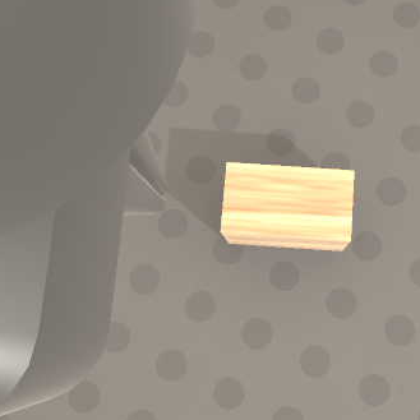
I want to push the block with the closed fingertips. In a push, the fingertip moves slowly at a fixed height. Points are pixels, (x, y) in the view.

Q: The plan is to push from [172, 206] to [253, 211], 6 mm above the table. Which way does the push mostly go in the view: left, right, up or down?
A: right

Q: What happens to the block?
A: It slides along with almost no turn.
